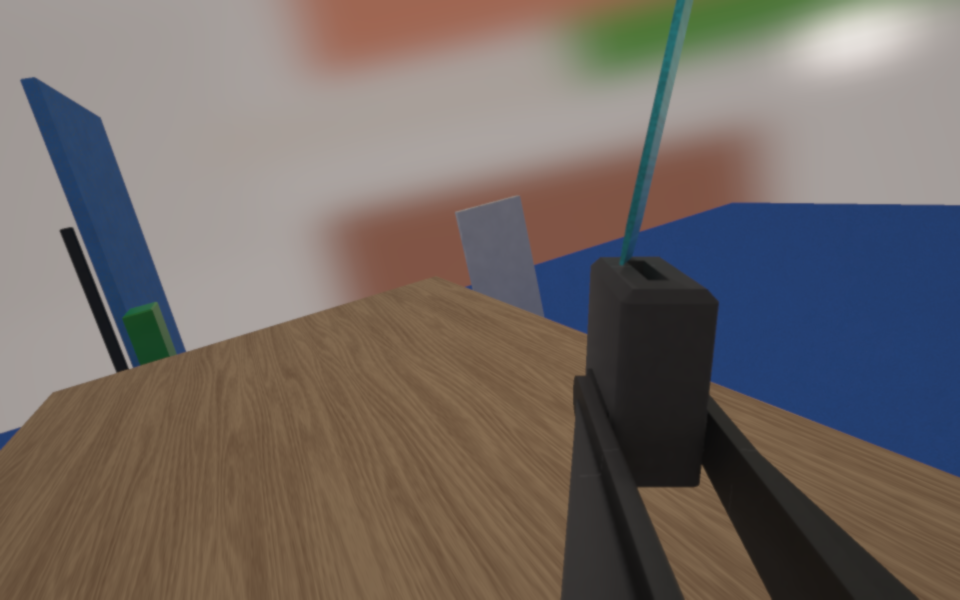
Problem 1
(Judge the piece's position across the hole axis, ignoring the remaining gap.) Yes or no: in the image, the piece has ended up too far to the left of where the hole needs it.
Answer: Yes
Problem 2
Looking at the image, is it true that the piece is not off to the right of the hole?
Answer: Yes
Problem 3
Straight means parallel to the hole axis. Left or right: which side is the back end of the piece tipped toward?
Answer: Right
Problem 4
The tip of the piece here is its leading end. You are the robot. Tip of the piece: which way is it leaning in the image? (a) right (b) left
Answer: b
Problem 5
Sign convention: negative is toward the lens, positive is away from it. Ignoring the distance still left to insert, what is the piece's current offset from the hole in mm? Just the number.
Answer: 4
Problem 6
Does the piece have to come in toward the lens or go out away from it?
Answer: in
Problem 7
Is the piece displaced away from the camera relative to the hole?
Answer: Yes
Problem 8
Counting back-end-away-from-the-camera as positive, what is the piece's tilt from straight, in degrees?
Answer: 3 degrees
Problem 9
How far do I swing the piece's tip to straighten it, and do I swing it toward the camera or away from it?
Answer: 3°, away from the camera
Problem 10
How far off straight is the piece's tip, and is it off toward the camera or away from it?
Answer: 3°, toward the camera
